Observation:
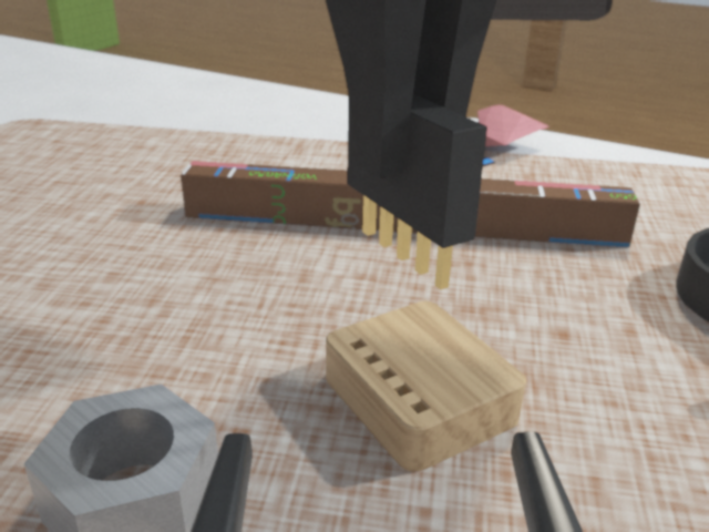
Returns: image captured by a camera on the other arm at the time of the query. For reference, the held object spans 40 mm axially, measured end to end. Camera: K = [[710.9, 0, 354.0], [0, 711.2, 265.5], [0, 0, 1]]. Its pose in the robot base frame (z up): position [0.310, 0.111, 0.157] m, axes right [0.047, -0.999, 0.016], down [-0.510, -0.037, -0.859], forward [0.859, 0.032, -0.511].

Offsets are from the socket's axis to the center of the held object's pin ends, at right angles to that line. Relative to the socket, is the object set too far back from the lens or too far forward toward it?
Too far forward toward the lens, 4.2 mm.
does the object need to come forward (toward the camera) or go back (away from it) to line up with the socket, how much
back, 4.2 mm
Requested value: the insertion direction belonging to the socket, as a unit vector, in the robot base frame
[0.00, 0.00, -1.00]
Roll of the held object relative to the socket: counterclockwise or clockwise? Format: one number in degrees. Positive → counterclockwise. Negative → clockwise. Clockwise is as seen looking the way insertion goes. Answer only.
0
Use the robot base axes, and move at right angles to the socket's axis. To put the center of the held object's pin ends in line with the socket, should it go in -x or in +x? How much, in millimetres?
+x, 4.3 mm
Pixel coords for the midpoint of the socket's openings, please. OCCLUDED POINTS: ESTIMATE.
(386, 373)
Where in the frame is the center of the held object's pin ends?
(402, 257)
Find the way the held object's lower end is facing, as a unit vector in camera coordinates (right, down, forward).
[-0.02, 0.87, 0.49]
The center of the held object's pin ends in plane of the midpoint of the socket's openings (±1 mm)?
No
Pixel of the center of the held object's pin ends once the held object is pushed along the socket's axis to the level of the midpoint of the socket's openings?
(395, 383)
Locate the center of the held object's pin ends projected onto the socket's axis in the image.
(392, 249)
